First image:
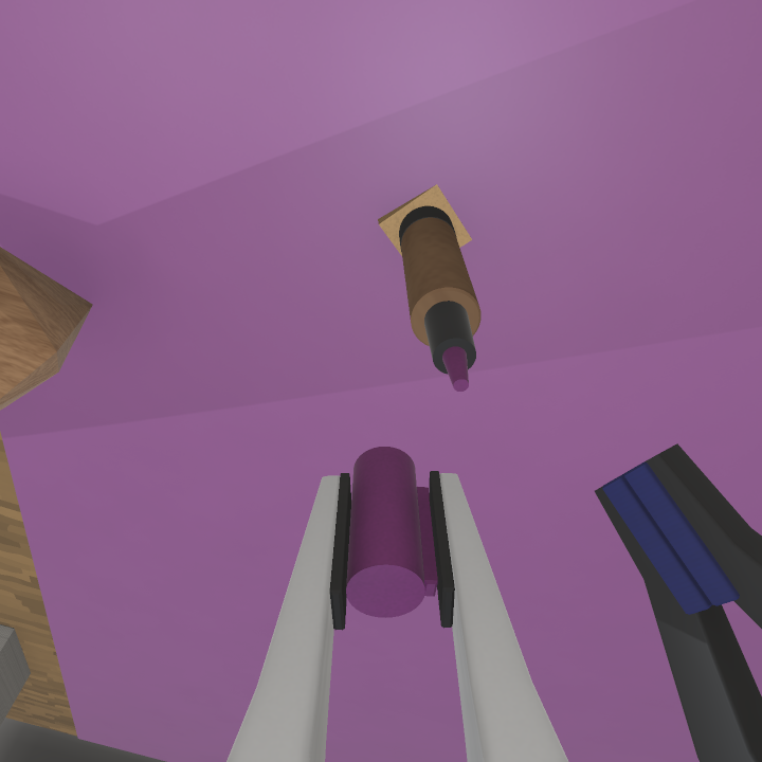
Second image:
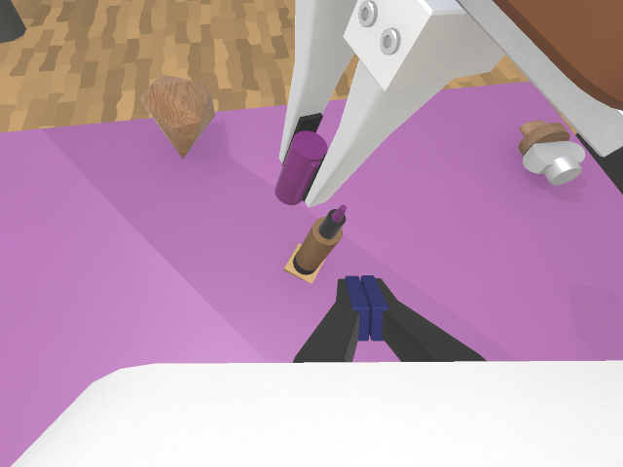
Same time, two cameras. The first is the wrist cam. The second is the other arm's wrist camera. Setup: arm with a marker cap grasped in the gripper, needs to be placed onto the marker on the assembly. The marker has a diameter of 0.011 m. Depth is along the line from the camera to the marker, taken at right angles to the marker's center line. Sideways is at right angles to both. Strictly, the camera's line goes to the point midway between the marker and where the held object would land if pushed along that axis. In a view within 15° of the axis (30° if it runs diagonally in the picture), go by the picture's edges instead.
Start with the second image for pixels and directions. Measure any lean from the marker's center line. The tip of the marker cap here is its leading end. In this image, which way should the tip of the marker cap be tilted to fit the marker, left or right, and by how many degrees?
Right, 2 degrees
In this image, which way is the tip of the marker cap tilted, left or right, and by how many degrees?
Left, 2 degrees
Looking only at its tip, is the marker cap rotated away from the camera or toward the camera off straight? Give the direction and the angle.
Toward the camera, 5°
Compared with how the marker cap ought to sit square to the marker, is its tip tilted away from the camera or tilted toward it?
Toward it
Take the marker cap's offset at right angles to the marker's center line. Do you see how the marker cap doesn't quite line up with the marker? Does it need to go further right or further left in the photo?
It needs to go further right.
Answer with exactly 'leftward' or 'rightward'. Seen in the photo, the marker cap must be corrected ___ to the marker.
rightward
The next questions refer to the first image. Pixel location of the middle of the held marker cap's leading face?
[384, 470]
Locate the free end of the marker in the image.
[461, 385]
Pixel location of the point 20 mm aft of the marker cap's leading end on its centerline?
[385, 534]
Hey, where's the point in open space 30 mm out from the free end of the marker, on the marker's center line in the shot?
[485, 490]
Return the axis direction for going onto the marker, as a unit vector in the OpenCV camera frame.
[-0.03, -0.59, 0.81]
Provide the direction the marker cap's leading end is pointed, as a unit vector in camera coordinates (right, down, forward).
[-0.01, -0.52, 0.86]
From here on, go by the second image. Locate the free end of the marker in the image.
[343, 207]
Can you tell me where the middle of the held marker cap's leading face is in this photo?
[289, 192]
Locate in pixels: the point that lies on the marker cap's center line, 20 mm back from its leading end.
[300, 166]
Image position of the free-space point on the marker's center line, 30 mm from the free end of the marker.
[367, 173]
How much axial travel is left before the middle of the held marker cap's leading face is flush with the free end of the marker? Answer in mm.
1.9 mm
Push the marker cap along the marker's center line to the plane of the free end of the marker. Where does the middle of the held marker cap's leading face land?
[288, 194]
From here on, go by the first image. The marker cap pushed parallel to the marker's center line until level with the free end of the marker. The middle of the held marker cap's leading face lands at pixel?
[384, 464]
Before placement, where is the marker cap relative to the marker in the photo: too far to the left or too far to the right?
It's too far to the left.
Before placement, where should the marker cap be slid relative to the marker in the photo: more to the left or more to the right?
It should be slid more to the right.
